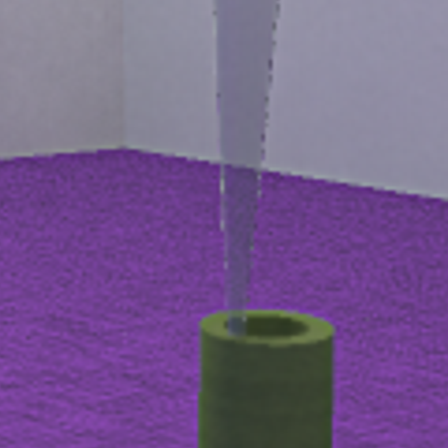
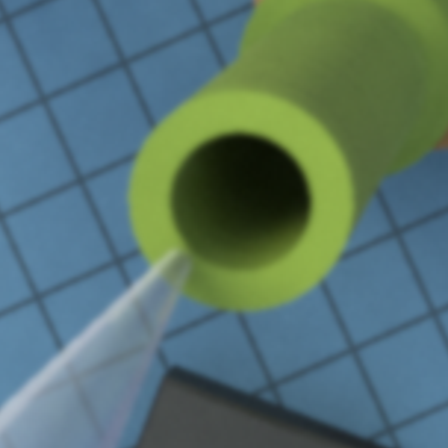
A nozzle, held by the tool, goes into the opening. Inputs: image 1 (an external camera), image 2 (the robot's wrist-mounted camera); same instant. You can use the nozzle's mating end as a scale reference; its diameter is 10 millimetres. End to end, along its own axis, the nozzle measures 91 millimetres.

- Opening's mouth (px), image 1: [266, 326]
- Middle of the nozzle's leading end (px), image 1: [235, 334]
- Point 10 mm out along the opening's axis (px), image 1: [268, 249]
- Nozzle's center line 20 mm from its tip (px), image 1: [240, 180]
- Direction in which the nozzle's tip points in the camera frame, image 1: [-0.01, 0.99, 0.11]
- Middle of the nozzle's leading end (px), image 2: [178, 262]
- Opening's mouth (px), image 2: [240, 201]
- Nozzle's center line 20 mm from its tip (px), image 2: [114, 353]
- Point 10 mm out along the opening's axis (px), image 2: [214, 233]
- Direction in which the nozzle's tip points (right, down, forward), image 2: [0.00, -0.16, 0.99]
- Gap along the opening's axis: 0.2 mm
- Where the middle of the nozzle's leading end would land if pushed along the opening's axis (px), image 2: [179, 261]
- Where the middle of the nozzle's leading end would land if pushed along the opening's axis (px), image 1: [235, 336]

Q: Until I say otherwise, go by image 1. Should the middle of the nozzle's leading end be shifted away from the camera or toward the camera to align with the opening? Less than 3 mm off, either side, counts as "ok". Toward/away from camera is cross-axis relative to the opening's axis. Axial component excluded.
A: Away

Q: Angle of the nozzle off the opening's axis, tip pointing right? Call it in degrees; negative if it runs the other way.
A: -1

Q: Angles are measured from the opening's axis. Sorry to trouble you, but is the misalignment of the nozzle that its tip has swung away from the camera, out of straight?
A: Yes

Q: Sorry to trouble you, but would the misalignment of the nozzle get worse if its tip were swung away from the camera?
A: Yes

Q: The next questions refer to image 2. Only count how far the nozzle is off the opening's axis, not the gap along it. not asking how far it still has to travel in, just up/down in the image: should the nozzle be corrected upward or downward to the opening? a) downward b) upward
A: b
